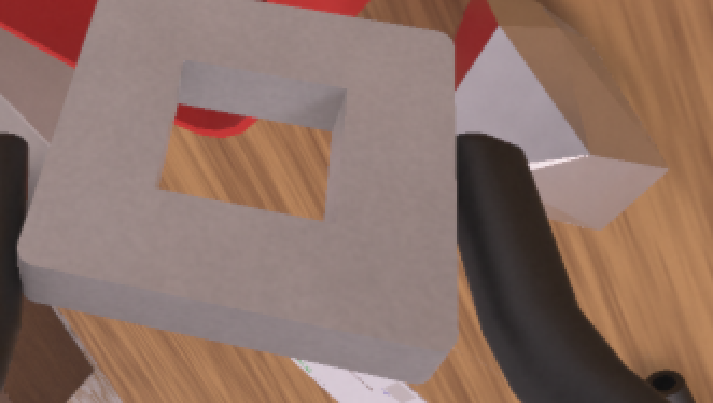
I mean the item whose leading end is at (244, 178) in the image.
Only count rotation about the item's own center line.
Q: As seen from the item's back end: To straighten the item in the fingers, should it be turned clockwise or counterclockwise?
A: Counterclockwise
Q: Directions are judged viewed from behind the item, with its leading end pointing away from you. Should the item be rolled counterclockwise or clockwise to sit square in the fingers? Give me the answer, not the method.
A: Counterclockwise
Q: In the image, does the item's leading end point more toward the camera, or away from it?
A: Away
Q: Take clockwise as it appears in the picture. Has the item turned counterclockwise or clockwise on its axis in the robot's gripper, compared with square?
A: Clockwise
